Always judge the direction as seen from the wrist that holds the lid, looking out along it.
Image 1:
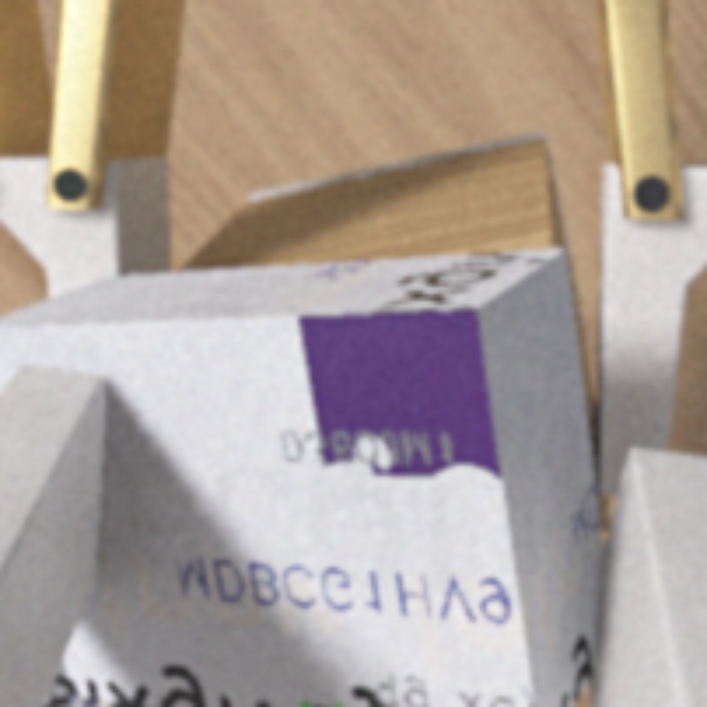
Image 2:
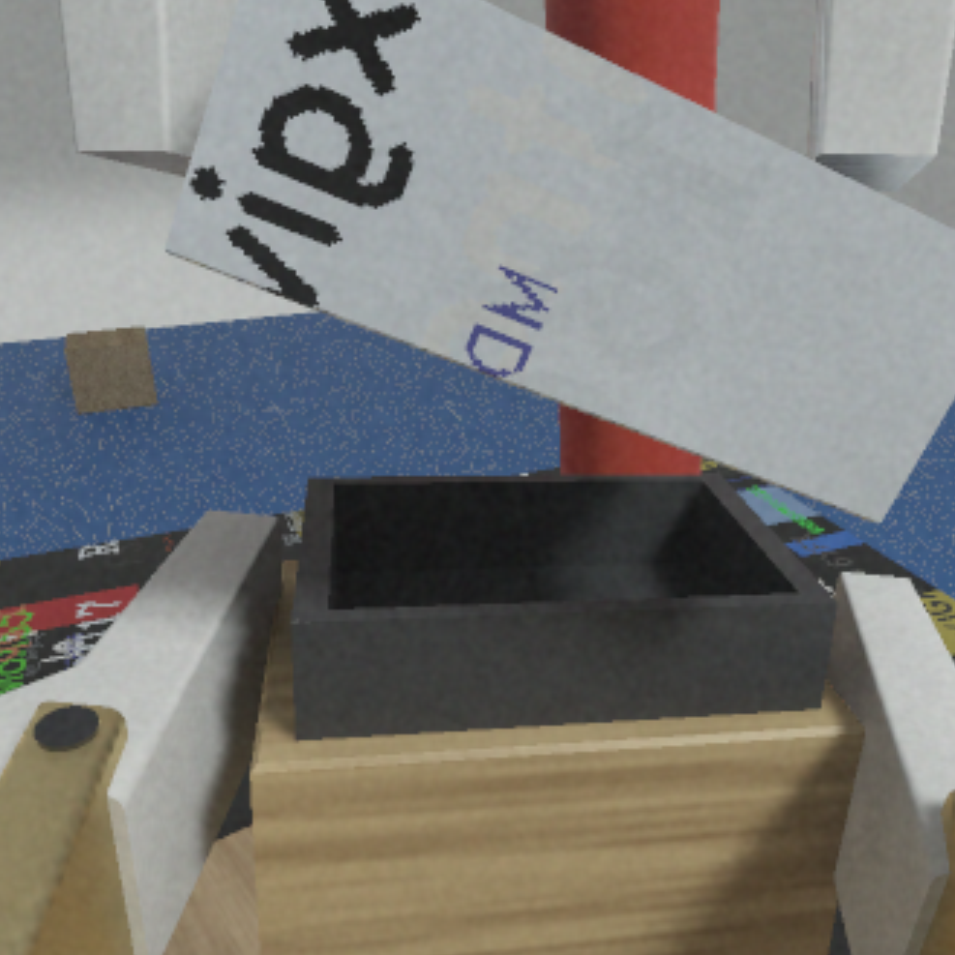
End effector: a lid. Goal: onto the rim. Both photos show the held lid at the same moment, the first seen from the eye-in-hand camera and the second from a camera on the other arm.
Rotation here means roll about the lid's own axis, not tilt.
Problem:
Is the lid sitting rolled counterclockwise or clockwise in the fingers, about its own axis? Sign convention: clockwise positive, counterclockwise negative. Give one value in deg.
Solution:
-18

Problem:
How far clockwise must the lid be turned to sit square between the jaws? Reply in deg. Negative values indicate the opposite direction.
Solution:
18
